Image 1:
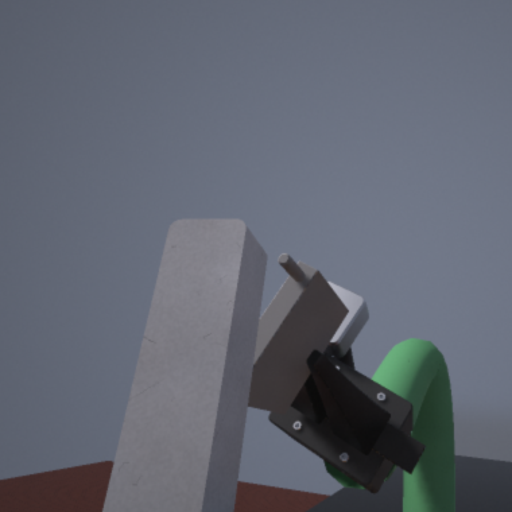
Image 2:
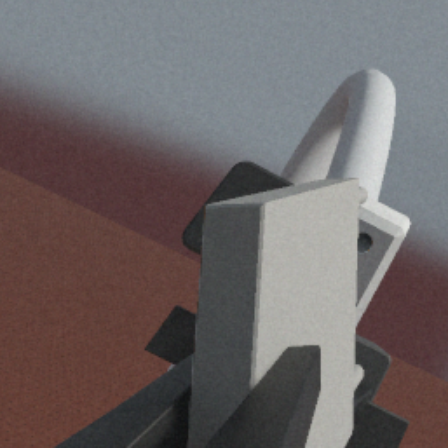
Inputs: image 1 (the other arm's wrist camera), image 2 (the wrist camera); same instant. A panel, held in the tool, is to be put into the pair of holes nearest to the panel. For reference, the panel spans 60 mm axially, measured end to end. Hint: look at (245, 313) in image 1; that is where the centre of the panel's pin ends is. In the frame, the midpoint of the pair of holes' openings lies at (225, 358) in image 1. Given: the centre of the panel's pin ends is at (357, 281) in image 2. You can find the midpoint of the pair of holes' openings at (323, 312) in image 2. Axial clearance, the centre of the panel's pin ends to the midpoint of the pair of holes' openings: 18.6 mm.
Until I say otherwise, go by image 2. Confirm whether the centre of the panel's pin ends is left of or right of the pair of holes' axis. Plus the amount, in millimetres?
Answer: right, 11.8 mm

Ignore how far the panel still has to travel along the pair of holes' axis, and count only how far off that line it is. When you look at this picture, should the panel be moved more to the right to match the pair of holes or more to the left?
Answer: left

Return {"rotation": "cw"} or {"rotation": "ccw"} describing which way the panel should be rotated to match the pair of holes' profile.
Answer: {"rotation": "cw"}

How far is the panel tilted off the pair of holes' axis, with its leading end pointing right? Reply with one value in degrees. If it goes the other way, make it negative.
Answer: 5.8

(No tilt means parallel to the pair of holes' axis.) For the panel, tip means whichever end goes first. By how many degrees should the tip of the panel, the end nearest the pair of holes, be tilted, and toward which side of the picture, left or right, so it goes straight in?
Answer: 5.8° to the left

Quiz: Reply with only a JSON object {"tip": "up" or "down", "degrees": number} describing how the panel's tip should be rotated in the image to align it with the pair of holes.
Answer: {"tip": "up", "degrees": 2.5}

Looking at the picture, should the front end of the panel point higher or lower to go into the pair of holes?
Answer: higher

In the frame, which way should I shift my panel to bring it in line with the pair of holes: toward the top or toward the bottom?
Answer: bottom
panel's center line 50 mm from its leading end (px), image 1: (302, 351)
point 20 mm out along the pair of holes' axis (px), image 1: (254, 372)
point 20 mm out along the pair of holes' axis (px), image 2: (300, 344)
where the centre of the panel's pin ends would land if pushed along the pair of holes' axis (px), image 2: (371, 260)
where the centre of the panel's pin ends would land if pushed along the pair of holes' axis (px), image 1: (218, 291)
